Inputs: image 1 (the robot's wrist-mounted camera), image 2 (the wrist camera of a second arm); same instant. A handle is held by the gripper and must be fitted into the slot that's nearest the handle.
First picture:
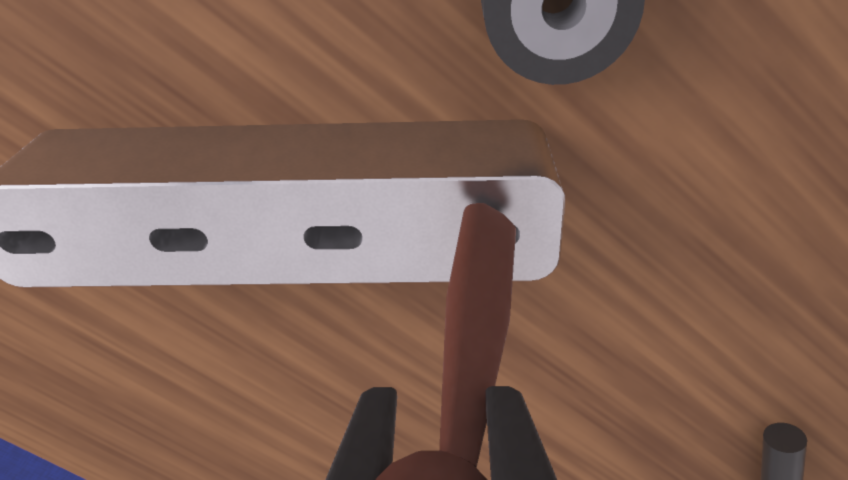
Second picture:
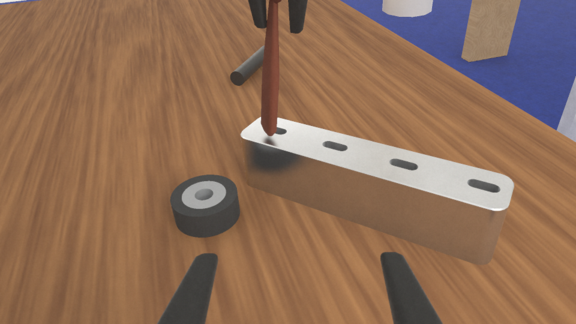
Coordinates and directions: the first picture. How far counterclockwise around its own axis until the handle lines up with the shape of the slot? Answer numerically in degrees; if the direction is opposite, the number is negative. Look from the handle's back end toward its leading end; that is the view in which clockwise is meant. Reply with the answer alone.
30

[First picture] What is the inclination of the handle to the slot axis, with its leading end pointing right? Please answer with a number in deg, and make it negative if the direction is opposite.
7

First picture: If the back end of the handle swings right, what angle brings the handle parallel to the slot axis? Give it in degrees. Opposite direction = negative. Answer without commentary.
7

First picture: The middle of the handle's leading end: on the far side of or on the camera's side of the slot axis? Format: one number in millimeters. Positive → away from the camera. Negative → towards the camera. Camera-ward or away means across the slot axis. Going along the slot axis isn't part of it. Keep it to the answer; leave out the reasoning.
-7.6

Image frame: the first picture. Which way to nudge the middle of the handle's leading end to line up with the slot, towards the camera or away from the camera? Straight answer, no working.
Away

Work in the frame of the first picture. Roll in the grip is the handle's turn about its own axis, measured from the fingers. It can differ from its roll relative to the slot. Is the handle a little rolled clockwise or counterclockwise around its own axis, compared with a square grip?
Clockwise

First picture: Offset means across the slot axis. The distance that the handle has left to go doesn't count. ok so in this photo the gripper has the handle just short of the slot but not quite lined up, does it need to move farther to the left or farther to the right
farther to the left

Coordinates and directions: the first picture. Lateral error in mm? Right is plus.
0.8 mm

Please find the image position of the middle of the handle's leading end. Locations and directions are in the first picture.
[490, 213]

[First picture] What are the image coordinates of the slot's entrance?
[490, 235]

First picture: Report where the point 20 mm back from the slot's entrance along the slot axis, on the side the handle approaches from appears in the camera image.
[495, 281]

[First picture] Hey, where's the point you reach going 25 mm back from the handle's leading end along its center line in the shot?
[483, 271]

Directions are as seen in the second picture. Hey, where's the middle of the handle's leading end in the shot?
[268, 132]

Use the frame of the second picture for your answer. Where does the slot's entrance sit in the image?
[275, 130]

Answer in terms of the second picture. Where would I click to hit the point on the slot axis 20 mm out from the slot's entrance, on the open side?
[273, 100]

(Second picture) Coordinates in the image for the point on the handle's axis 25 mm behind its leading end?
[269, 95]

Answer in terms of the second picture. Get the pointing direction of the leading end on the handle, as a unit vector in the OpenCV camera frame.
[-0.06, 0.78, 0.62]

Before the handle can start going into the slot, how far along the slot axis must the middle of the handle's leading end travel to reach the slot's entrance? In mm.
2.5 mm

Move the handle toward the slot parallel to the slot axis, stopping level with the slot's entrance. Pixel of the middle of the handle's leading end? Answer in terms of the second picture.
[268, 135]

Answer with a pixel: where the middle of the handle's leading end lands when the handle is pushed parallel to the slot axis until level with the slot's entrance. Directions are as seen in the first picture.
[490, 208]
